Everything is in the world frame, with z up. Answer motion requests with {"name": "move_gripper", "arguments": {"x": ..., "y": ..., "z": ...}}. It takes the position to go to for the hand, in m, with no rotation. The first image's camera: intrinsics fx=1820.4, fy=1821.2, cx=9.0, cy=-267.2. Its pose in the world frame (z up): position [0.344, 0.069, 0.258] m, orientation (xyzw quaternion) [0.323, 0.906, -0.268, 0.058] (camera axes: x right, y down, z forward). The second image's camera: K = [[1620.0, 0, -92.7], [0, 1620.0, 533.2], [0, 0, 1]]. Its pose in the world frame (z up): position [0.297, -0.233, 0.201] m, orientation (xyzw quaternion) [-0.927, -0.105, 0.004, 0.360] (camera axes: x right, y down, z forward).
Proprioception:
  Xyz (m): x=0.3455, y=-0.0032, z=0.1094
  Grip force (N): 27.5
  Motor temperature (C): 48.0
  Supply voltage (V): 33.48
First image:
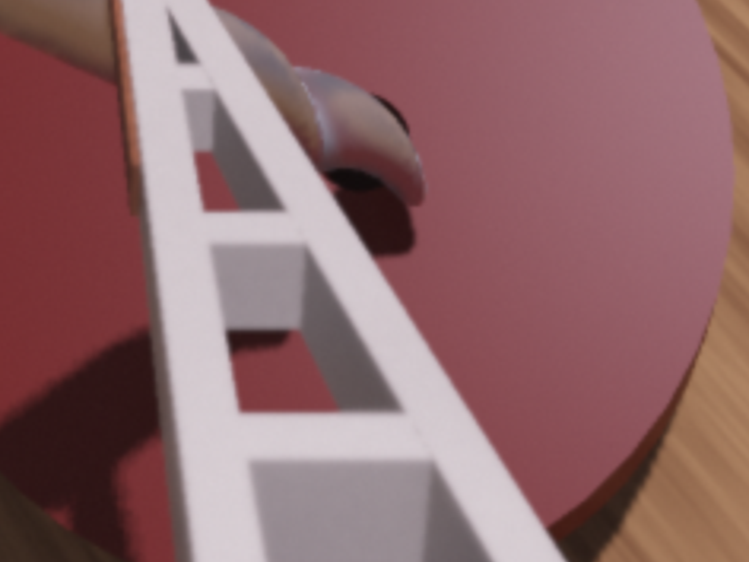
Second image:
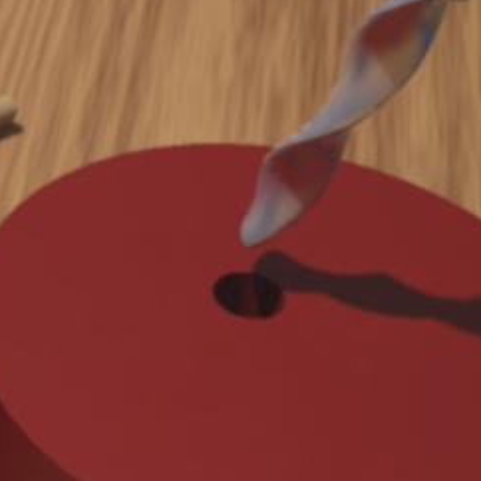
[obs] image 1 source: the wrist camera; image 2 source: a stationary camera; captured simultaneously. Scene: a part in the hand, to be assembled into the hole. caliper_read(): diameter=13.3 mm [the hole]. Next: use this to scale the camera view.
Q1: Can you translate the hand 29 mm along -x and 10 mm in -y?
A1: {"name": "move_gripper", "arguments": {"x": 0.3165, "y": -0.0132, "z": 0.1094}}
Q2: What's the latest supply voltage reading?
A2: 33.48 V
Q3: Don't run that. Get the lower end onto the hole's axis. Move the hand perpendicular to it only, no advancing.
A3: {"name": "move_gripper", "arguments": {"x": 0.3466, "y": -0.0110, "z": 0.1094}}
